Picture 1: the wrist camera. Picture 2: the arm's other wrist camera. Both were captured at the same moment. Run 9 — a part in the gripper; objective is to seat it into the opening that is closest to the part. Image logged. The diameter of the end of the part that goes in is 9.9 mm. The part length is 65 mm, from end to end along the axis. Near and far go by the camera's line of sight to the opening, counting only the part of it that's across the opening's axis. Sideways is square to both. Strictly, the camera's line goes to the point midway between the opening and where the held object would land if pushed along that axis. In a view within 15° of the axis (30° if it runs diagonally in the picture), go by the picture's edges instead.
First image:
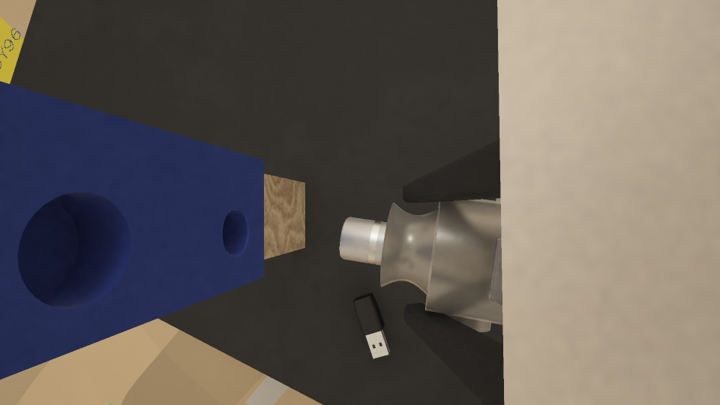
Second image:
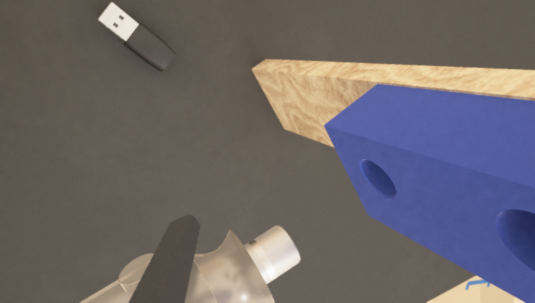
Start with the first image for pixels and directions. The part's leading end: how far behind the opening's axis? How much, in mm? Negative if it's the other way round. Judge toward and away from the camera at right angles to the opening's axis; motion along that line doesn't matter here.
1.7

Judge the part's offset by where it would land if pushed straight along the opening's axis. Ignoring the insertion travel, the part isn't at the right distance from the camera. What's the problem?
It's too far from the camera.

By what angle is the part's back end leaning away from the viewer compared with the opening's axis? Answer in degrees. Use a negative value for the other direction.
1
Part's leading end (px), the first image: (345, 237)
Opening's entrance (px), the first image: (236, 232)
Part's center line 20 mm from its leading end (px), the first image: (431, 251)
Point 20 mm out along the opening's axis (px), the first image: (314, 232)
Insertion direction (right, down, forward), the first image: [-0.98, 0.01, 0.20]
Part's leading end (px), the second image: (288, 243)
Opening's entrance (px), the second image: (377, 179)
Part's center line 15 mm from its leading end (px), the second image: (232, 279)
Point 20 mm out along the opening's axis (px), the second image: (316, 230)
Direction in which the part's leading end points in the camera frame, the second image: [0.84, -0.47, 0.28]
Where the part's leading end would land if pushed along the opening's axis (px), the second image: (371, 173)
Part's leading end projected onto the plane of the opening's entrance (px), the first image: (240, 236)
